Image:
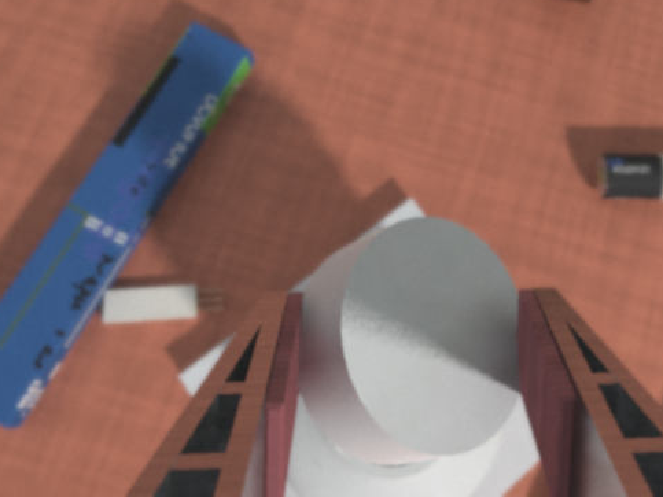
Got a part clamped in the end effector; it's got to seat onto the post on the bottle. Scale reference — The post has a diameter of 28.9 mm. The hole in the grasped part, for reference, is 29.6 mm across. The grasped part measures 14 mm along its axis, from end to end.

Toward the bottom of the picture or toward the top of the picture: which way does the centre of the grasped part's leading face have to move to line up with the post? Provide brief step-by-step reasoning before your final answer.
Leading end at (387, 346), post at (394, 401)
Gap along the axis ≈ 48.8 mm
Pushed straight on, it lands at (380, 357)
Its miss has a component of 43.9 px toward the top of the picture
Scale that way ≈ 5.36 px/mm
Offset = 43.9 / 5.36 = 8.2 mm
Final answer: down

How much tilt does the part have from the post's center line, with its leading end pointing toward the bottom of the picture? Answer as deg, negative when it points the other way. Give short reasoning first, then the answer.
Leading end at (387, 346)
10 mm back along its center line: (424, 334)
If it were straight, that would be at (389, 343)
The difference has a component of 9.3 px toward the top of the picture
At about 7.25 px/mm, that's 9.3 / 7.25 = 1.3 mm
Its tail end leans asin(1.3 / 10) = 7° that way, so its leading end points toward the bottom of the picture
Final answer: 7

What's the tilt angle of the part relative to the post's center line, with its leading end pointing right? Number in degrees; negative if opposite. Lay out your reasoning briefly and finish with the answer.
Leading end at (387, 346)
10 mm back along its center line: (424, 334)
If it were straight, that would be at (389, 343)
The difference has a component of 35.3 px right
At about 6.84 px/mm, that's 35.3 / 6.84 = 5.2 mm
Its tail end leans asin(5.2 / 10) = 31° that way, so its leading end points left
Final answer: -31

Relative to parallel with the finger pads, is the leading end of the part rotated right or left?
left

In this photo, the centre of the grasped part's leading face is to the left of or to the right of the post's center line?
left
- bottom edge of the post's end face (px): (391, 478)
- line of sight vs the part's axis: 34°
